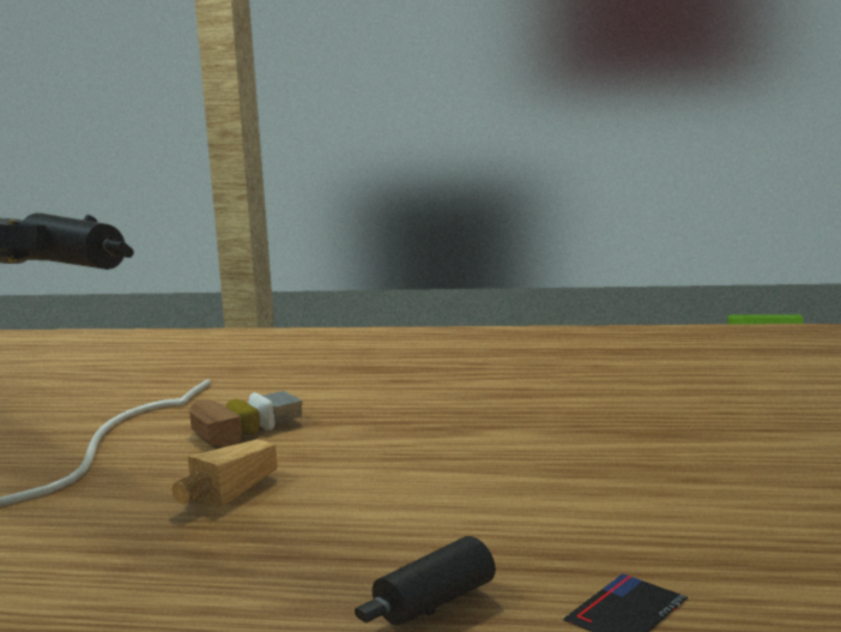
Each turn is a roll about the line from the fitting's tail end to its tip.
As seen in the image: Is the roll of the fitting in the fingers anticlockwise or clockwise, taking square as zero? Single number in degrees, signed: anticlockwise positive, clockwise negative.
-31

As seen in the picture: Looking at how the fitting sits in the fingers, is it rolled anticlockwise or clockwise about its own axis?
clockwise

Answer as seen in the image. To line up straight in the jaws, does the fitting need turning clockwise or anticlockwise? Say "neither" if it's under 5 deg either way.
anticlockwise

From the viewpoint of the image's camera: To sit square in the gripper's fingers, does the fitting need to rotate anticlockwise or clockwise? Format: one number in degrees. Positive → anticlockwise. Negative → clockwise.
31
